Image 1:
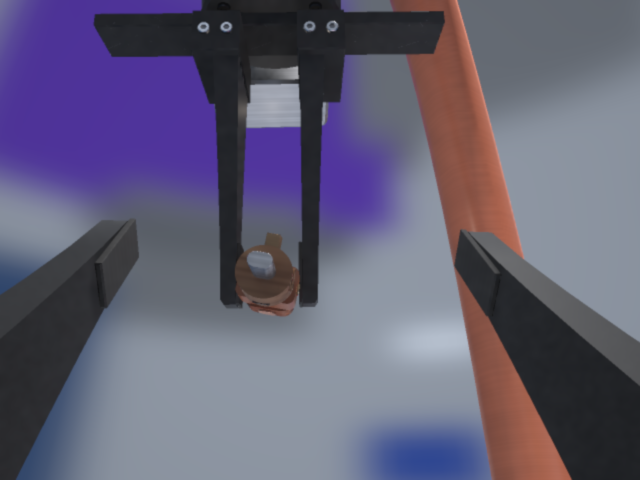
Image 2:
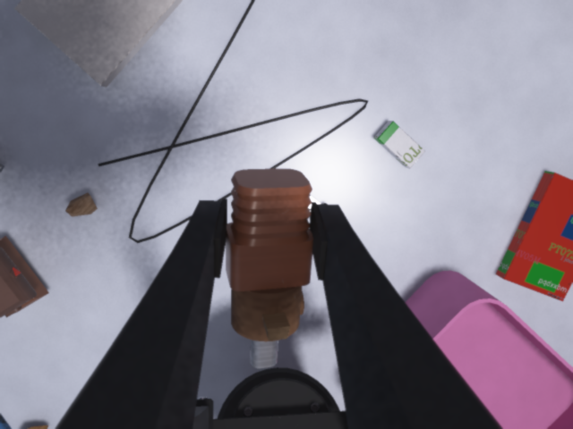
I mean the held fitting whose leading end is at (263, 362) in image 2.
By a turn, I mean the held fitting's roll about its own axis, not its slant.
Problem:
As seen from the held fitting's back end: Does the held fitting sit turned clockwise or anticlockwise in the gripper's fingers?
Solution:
Anticlockwise

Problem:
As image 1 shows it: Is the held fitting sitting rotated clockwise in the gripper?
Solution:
Yes

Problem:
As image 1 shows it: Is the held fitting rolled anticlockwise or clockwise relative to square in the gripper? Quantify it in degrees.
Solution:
Clockwise, 11.1°
